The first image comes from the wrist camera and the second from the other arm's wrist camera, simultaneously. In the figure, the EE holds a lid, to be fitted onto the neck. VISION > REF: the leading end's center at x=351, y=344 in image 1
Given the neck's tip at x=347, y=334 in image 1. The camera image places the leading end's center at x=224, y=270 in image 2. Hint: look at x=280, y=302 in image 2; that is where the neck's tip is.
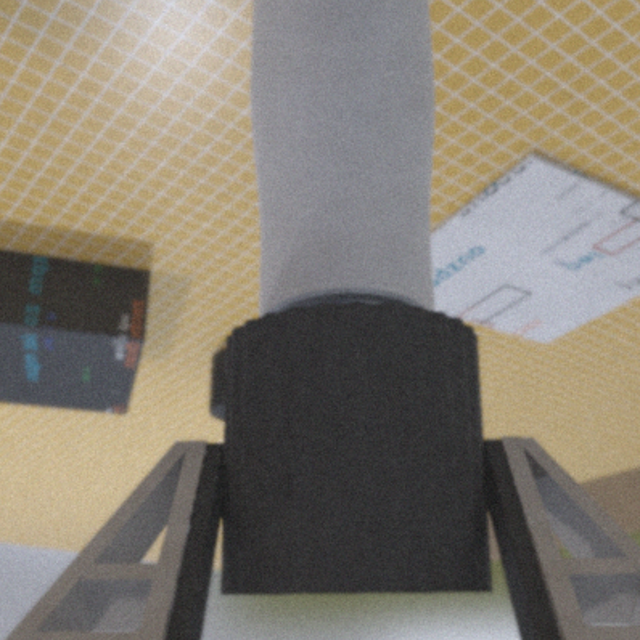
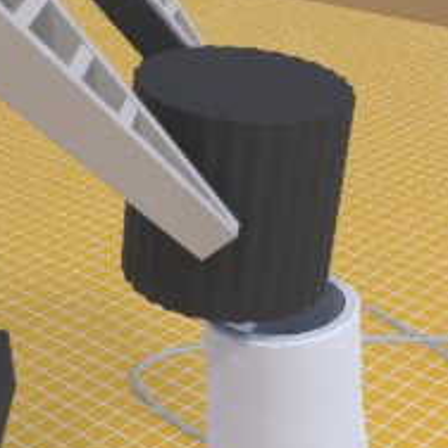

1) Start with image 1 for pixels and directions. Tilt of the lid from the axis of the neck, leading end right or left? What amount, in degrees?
right, 0.2°
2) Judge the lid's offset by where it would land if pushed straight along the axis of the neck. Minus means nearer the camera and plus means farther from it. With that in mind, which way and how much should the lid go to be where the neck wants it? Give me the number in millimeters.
+8.6 mm
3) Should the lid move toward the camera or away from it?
away
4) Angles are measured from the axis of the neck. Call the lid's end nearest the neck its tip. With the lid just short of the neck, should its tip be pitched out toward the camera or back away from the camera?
Back away from the camera
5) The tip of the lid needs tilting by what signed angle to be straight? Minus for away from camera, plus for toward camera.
-8.6°
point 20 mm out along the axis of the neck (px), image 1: x=349, y=468
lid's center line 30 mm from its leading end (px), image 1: x=355, y=580
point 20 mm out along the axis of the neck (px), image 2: x=275, y=188
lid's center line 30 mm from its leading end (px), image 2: x=244, y=92
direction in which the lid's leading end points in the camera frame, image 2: [-0.10, 0.89, 0.45]
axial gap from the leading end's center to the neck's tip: 5.7 mm
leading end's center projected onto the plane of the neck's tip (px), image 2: x=226, y=301
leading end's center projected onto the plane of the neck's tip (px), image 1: x=350, y=305
